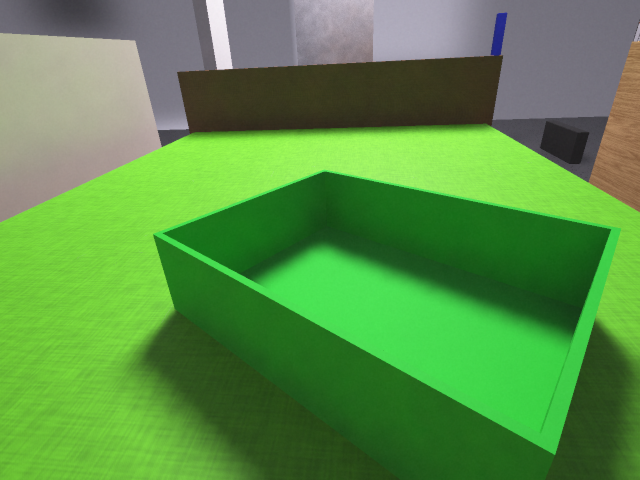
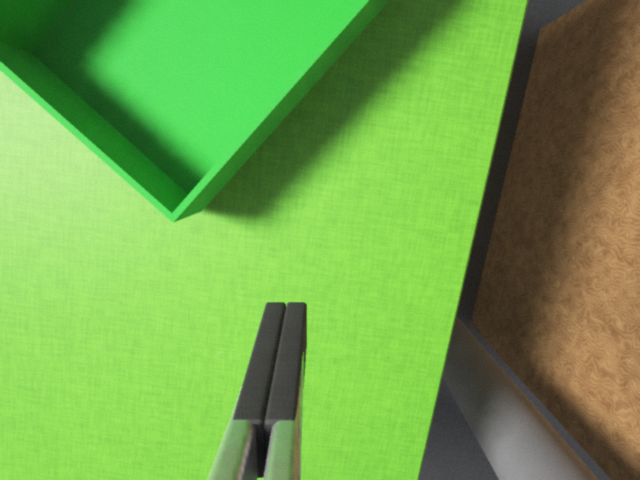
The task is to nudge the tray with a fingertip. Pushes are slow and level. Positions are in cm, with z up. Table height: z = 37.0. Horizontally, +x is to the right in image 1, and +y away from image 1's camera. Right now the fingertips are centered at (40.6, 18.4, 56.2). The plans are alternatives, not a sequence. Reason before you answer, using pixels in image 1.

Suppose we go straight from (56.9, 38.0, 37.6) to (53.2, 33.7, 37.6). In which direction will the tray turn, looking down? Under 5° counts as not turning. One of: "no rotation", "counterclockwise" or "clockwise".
Center of mass: (372, 286)
Path: (384, 221) to (346, 245)
Looking along the push, its line passes 6.0 cm right of the center of mass.
Pushing on the right turns it counterclockwise.
Answer: counterclockwise

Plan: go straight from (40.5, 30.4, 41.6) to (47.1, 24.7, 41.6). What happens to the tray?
Center of mass: (372, 286)
Path: (172, 223) to (250, 261)
Looking along the push, its line passes 5.5 cm right of the center of mass.
Pushing on the right turns it counterclockwise.
Answer: It slides, and turns counterclockwise by about 15° (seen from above).
